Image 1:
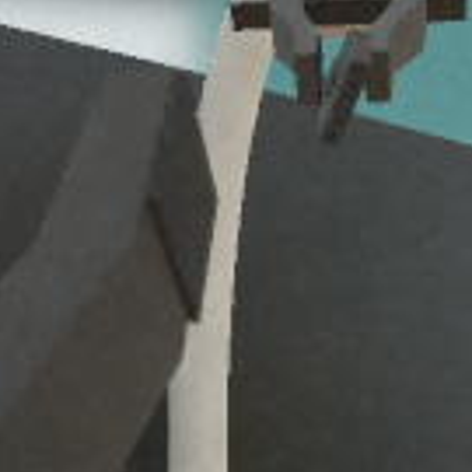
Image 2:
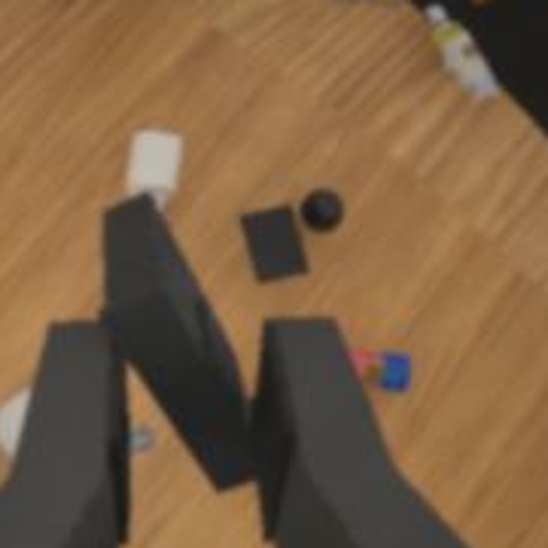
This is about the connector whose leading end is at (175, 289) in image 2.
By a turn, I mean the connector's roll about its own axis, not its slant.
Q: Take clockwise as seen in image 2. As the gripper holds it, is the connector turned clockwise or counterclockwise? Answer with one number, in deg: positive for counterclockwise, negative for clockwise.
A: 24
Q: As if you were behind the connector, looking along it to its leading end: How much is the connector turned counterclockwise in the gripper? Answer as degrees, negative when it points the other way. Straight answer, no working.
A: 24
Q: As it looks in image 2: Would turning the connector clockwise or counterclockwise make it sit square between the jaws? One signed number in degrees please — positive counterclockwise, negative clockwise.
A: -24
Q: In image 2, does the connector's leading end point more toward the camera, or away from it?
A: Away
